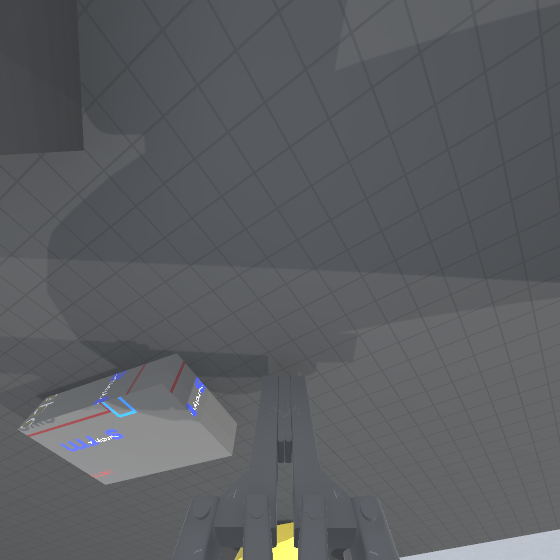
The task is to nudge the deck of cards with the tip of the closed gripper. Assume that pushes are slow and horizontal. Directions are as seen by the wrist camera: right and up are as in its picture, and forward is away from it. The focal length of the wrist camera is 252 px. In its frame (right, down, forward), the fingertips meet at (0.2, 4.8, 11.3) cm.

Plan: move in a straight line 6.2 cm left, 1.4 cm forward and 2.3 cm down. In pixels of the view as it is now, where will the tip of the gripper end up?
(161, 422)

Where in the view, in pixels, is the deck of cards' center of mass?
(137, 426)

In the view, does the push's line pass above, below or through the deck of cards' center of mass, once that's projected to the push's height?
Through it

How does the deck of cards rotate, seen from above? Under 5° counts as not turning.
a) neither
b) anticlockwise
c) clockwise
a

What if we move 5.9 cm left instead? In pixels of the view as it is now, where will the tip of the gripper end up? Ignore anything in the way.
(152, 387)
